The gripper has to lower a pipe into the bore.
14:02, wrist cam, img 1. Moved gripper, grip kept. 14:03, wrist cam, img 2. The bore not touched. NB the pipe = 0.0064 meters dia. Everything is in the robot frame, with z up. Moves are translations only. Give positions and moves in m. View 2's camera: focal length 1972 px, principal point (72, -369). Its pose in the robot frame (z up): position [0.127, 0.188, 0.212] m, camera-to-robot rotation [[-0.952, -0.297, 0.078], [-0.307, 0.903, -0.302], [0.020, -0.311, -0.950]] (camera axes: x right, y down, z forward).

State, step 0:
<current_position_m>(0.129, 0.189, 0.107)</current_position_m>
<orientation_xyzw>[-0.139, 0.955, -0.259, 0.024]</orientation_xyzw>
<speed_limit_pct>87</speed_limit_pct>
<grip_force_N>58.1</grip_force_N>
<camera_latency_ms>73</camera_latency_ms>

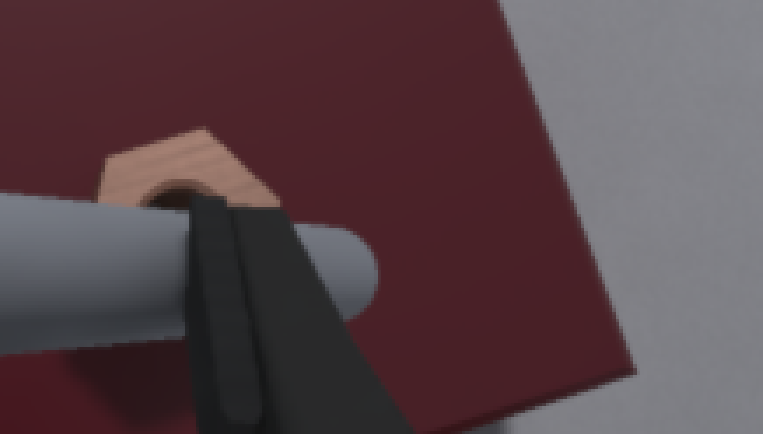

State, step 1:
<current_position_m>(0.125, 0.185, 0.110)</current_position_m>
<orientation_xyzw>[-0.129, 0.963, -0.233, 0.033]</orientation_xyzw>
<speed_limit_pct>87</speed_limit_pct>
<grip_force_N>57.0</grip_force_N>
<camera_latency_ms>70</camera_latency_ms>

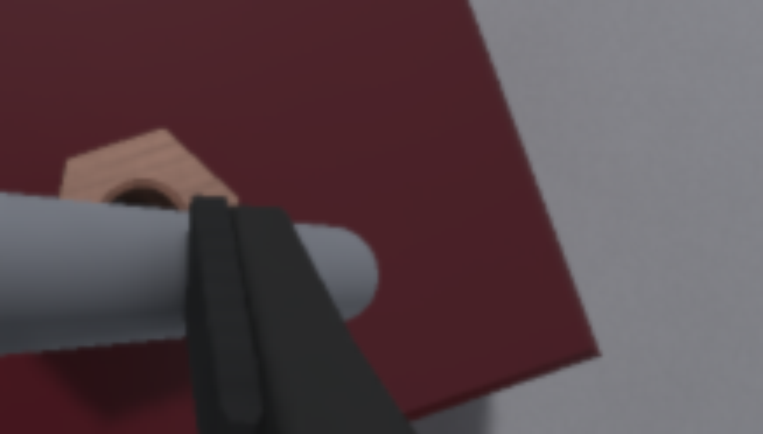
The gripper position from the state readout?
(0.125, 0.185, 0.110)
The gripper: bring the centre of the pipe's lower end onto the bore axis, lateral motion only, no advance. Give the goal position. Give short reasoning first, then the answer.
Now at (0.125, 0.185, 0.110)
Move by (0.013, 0.001, 0.000)
x: 0.125 + 0.013 = 0.138
y: 0.185 + 0.001 = 0.186
z: 0.110 + 0.000 = 0.110
Answer: (0.138, 0.186, 0.110)
